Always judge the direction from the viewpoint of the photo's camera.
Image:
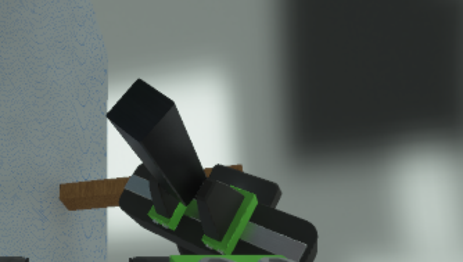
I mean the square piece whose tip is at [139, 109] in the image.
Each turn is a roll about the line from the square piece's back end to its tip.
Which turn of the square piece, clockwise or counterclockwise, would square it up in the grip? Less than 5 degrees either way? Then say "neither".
counterclockwise
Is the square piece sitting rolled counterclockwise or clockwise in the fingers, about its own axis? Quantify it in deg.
clockwise, 15 degrees
